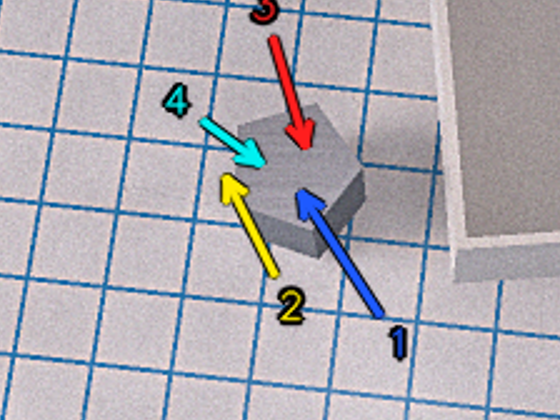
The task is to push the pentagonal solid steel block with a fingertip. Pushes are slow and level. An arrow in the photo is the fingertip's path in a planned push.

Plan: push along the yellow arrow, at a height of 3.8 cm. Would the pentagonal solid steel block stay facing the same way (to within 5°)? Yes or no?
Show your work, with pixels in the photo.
The push goes from (274, 274) to (226, 178).
In the photo, it goes mostly up.
The center of mass is at (296, 182). Projected to the push's height, it's at (293, 169).
The push's line passes left of the center of mass.
Pushing up, left of the center of mass, turns it clockwise.
Answer: No
